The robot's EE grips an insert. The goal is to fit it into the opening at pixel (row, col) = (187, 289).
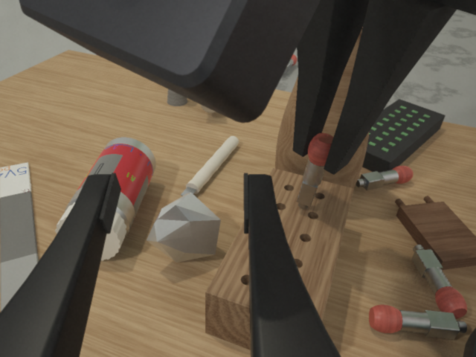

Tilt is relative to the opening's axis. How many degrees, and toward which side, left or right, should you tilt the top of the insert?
6 degrees, left

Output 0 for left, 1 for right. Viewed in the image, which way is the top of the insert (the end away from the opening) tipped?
1

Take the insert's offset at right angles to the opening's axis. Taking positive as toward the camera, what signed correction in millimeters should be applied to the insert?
-17.0 mm

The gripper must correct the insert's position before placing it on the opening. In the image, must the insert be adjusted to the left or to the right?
To the left

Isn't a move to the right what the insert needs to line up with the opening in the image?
No
